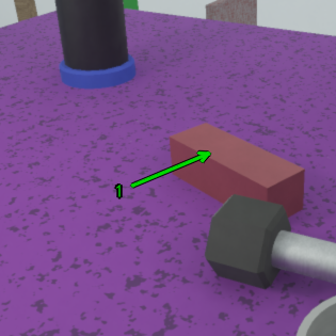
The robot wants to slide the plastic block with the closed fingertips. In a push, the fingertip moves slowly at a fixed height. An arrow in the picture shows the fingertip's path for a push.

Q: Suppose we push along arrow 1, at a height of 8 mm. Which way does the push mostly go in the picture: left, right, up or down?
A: right

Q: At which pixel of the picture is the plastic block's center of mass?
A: (233, 171)

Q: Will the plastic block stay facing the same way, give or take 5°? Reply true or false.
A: false
